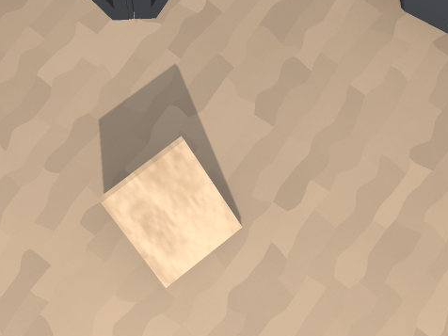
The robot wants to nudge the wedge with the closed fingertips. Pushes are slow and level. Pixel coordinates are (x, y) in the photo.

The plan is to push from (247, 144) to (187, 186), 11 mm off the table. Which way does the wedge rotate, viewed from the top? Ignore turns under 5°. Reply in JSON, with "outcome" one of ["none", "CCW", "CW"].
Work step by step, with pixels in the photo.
In the photo, it goes mostly left.
The center of mass is at (164, 204).
The push's line passes through the center of mass.
Pushing left, through the center of mass, slides it with almost no turn.
Answer: {"outcome": "none"}
